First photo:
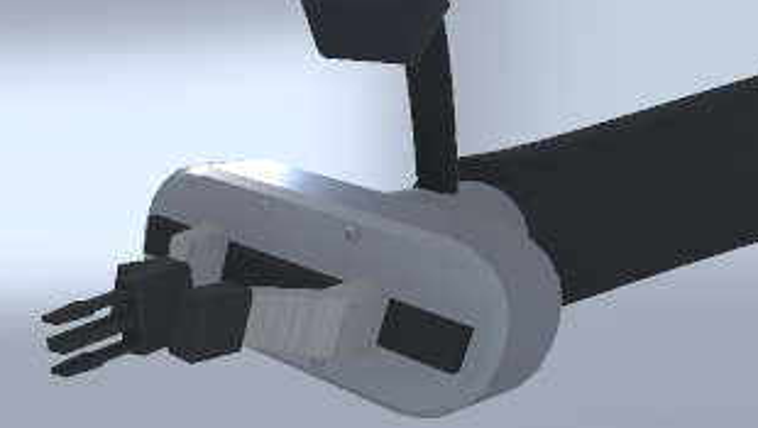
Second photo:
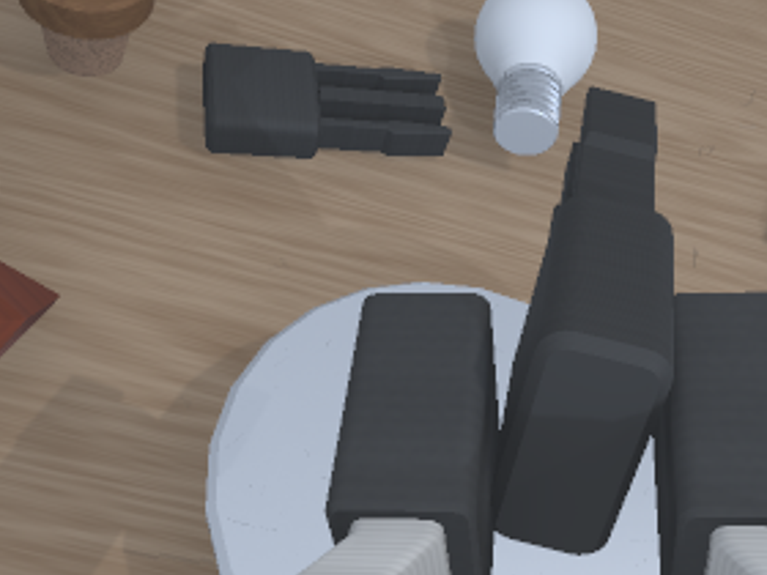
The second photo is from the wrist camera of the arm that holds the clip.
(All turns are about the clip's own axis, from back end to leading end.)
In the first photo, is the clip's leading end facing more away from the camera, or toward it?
Toward
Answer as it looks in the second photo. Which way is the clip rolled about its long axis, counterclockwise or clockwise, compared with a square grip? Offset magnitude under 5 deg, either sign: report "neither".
Clockwise
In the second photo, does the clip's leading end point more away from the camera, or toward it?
Away
